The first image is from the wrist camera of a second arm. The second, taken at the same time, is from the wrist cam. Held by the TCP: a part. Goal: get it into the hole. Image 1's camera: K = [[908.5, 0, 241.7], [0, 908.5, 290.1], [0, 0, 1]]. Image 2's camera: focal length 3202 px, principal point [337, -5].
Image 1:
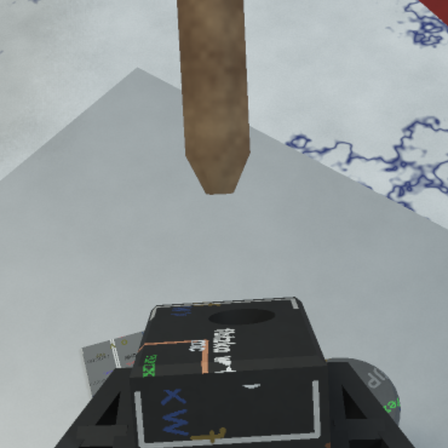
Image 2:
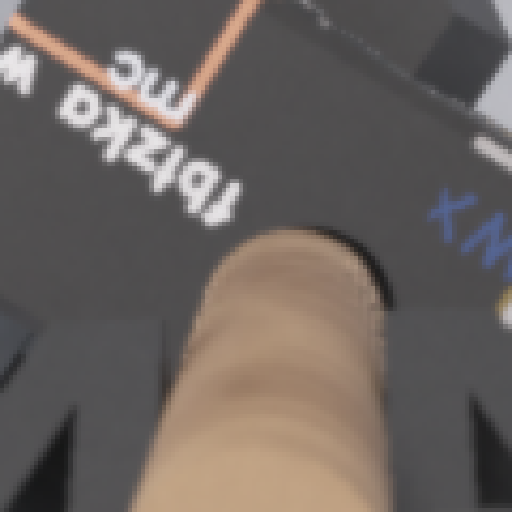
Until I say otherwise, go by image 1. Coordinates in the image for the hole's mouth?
[242, 316]

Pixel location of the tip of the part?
[219, 193]

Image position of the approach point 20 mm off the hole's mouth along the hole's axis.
[234, 182]

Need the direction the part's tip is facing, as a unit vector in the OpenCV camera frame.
[0.05, 0.98, 0.17]

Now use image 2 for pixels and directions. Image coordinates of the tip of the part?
[293, 304]

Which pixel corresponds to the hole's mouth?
[309, 311]

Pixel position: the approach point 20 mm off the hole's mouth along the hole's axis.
[294, 357]

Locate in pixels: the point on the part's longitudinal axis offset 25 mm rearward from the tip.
[282, 385]

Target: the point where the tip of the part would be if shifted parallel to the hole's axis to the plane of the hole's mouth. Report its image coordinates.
[308, 267]

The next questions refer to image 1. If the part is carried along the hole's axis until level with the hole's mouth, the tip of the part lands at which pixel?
[227, 319]

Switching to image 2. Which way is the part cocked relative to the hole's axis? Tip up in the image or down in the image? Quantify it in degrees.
2 deg up

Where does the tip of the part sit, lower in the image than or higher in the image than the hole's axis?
higher

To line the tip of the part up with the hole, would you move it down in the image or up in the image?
down

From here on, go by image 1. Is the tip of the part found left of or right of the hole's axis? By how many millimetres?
2 mm left
